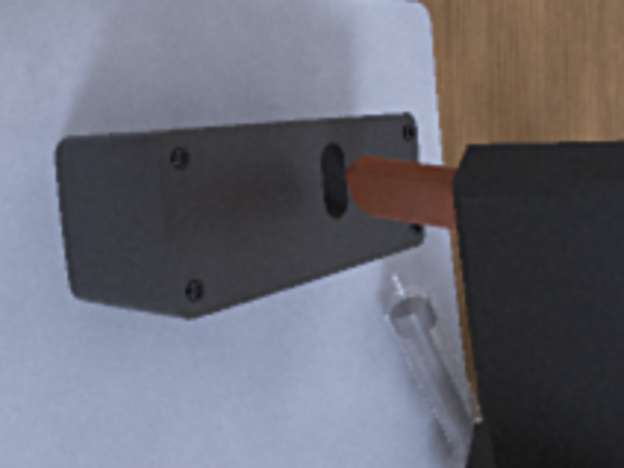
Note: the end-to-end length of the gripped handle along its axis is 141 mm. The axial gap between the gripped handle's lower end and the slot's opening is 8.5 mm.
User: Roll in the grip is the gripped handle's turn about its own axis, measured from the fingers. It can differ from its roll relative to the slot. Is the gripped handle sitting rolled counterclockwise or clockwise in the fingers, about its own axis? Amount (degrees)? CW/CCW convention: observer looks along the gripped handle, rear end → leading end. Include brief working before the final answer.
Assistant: Across its leading end, its midline runs from [348, 166] to [357, 199]
Square in the fingers, that would run from [350, 165] to [356, 201]
So it's rolled about 10° counterclockwise
Answer: 10 degrees counterclockwise
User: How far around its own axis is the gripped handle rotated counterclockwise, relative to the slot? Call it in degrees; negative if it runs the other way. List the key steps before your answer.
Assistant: Across its leading end, its midline runs from [348, 166] to [357, 199]
Matched to the slot, that would run from [353, 163] to [352, 203]
So it's rolled about 27° counterclockwise
Answer: +27
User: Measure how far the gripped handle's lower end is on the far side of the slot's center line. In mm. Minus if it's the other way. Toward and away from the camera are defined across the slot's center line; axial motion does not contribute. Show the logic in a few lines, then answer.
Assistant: Leading end at [353, 183], slot at [334, 180]
Gap along the axis ≈ 8.5 mm
Pushed straight in, it lands at [324, 183]
Its miss has a component of 9.9 px to the near side
Scale that way ≈ 2.66 px/mm
Offset = 9.9 / 2.66 = 3.7 mm
Answer: -3.7
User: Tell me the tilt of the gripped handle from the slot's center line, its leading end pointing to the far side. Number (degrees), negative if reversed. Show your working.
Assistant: If it were straight, the gripped handle would be seen about 53° from end-on
It's seen about 55° from end-on
Its rear end leans 55 - 53 = 2° to the far side, so its leading end points to the near side
Answer: -2
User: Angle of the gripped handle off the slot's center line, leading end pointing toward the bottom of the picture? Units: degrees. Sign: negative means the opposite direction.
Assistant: -8
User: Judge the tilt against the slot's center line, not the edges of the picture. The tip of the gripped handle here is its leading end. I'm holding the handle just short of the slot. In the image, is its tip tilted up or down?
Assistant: Up
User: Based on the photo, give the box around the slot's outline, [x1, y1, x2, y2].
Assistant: [320, 142, 348, 219]
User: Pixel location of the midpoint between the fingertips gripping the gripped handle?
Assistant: [611, 215]
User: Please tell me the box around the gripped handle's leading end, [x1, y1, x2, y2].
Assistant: [345, 165, 360, 201]
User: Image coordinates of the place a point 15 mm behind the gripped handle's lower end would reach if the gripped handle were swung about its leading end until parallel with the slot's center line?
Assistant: [407, 182]
